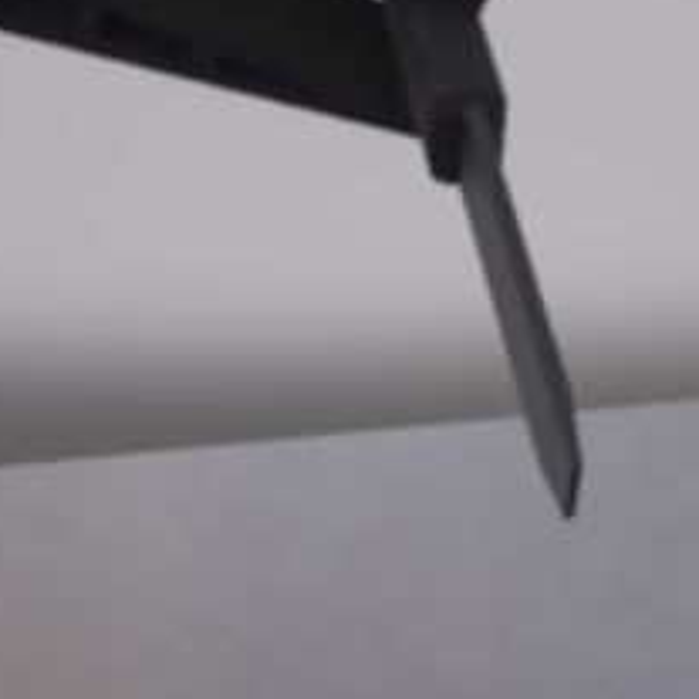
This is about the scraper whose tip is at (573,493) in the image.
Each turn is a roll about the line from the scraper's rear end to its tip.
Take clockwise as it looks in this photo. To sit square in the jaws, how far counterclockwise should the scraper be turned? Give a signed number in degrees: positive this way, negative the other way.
-20
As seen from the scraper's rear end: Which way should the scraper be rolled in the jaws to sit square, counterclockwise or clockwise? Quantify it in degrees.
20° counterclockwise
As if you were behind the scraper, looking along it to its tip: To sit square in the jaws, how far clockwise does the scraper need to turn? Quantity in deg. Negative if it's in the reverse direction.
-20
